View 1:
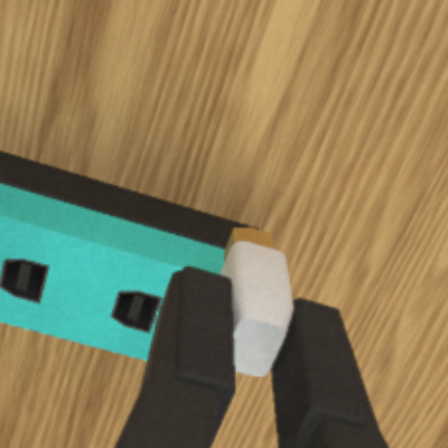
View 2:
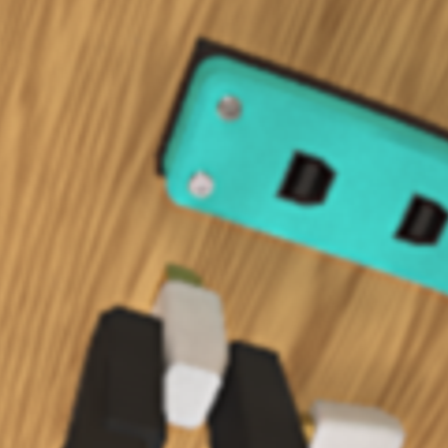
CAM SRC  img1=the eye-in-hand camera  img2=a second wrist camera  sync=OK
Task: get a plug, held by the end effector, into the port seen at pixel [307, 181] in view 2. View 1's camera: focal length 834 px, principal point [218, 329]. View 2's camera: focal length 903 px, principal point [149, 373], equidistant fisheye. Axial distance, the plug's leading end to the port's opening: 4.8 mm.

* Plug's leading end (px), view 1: [246, 245]
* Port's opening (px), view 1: [135, 309]
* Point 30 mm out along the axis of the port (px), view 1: [120, 404]
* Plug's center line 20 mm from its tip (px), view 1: [250, 300]
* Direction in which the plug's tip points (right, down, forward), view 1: [0.00, -0.56, 0.83]
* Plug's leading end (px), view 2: [178, 285]
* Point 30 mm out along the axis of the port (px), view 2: [343, 250]
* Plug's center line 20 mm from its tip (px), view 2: [182, 345]
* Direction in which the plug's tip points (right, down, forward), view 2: [0.00, -0.56, 0.83]
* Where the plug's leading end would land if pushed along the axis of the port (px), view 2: [177, 274]
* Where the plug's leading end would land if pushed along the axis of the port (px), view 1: [246, 233]
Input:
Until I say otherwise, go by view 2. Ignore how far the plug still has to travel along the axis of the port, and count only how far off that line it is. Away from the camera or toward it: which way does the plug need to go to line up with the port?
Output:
toward
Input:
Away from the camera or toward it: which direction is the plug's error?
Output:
Away from the camera.
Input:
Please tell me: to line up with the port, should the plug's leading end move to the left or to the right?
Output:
Right
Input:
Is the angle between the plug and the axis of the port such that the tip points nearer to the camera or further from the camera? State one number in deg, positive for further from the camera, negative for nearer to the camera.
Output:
-2
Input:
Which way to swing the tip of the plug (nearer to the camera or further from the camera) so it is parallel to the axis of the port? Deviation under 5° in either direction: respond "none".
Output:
none
